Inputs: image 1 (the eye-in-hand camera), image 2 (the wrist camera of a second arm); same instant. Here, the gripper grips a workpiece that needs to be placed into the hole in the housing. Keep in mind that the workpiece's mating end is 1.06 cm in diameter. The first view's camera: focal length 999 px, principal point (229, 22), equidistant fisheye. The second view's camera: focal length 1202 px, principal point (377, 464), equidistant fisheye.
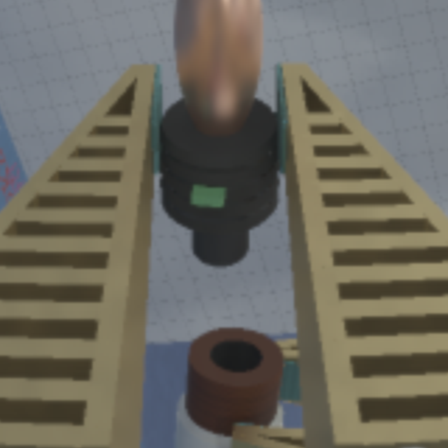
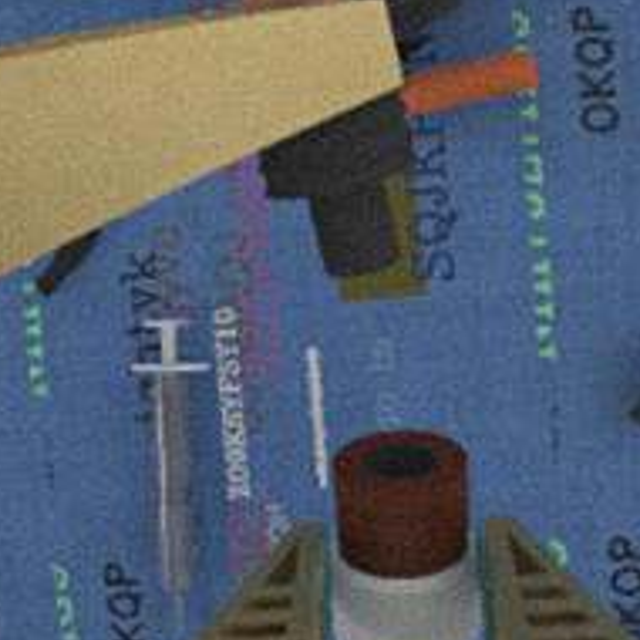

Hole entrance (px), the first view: (236, 355)
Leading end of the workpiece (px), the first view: (220, 248)
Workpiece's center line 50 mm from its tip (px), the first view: (218, 13)
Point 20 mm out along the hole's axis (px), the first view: (244, 275)
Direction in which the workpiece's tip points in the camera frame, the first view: [0.00, 0.87, 0.49]
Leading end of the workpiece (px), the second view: (363, 265)
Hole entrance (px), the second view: (400, 460)
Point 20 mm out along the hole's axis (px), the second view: (394, 329)
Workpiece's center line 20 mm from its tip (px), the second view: (328, 124)
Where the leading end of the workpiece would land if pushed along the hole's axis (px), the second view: (373, 446)
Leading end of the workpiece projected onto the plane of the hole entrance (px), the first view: (210, 363)

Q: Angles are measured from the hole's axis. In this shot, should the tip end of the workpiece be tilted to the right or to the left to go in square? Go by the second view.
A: It should be tilted to the left.

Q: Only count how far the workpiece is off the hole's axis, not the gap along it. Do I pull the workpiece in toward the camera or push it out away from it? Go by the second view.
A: Pull it in toward the camera, 4.8 mm.

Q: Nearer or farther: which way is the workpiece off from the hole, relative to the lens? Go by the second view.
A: Farther

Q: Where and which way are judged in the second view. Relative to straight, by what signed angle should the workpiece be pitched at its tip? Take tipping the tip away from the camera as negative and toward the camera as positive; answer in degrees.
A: -3°

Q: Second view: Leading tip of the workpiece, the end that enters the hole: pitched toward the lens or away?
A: Toward the lens
